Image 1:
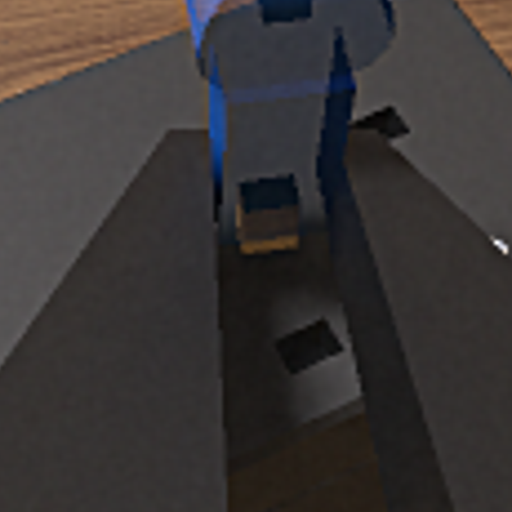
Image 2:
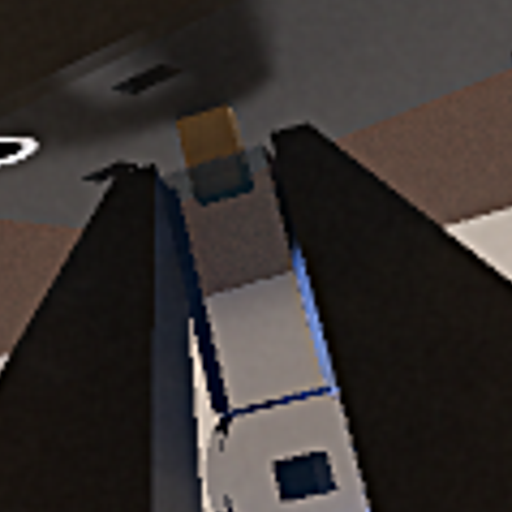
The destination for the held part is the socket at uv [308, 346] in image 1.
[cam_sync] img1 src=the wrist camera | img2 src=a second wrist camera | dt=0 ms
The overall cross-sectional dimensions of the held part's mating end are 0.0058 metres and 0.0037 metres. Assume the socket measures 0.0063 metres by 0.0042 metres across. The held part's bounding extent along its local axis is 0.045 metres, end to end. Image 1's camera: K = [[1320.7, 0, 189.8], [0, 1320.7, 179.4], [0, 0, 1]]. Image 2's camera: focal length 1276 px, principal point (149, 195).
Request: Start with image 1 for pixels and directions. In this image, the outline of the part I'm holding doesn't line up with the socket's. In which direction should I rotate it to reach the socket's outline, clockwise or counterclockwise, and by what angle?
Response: Counterclockwise, 18°.
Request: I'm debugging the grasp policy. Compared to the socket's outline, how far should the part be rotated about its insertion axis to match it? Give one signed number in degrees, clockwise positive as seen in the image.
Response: -18°
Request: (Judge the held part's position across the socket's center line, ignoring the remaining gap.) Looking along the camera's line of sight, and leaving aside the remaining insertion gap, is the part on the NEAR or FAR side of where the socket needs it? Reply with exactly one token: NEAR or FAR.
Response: FAR
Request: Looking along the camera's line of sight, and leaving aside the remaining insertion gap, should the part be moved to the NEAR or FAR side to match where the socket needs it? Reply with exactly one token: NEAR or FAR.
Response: NEAR
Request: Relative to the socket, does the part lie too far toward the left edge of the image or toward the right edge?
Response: It lies too far toward the left edge.
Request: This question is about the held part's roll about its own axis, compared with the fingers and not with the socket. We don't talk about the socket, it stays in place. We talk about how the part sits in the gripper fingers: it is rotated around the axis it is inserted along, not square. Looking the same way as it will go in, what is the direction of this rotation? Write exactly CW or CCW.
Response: CCW
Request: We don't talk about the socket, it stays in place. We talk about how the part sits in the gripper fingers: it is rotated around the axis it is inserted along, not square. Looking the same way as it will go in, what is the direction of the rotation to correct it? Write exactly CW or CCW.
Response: CW
